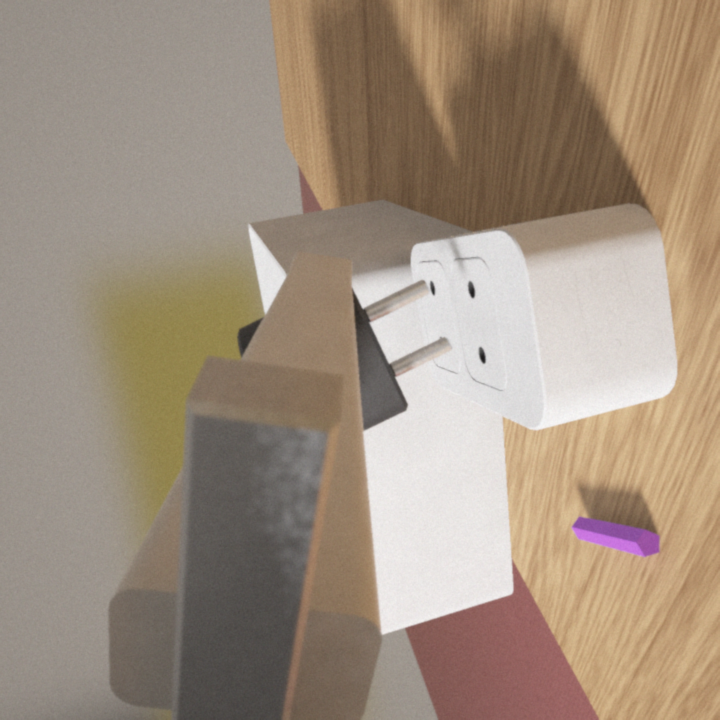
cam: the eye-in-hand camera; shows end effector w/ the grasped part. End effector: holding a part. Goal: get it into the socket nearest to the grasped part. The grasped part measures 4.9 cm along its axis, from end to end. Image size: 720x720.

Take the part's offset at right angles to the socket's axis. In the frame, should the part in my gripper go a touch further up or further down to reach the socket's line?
down

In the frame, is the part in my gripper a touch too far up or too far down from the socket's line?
up

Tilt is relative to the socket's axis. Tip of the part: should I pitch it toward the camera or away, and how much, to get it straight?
Away, 12°

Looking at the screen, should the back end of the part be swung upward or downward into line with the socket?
upward

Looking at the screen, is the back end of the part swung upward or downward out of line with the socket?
downward

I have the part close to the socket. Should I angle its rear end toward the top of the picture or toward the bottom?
Top

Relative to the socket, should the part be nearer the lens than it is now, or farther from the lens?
Farther

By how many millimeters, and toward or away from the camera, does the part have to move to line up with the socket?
10.3 mm away from the camera.

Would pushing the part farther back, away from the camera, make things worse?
No
